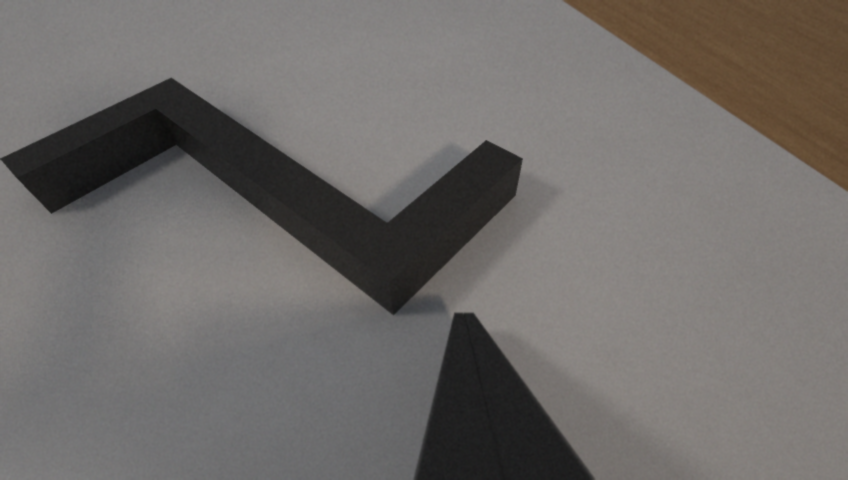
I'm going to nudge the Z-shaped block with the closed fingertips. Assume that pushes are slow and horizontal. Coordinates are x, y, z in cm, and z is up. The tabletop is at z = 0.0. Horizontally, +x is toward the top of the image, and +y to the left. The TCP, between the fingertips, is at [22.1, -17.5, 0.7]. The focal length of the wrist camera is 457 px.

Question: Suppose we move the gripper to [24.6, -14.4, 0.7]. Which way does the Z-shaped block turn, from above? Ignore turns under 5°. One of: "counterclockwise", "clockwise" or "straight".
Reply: straight
